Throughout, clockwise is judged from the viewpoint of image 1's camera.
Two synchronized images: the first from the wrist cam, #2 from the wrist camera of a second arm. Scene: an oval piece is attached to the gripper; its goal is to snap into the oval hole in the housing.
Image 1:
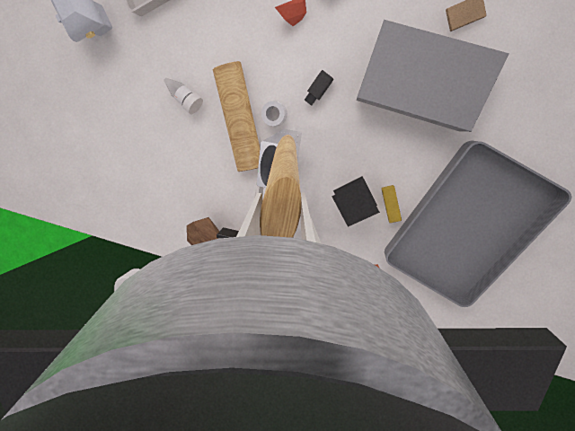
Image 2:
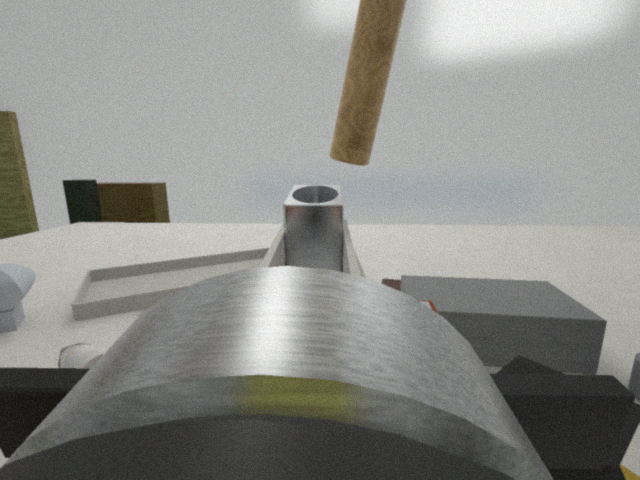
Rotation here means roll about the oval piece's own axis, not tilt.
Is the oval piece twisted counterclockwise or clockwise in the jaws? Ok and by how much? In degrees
11° clockwise
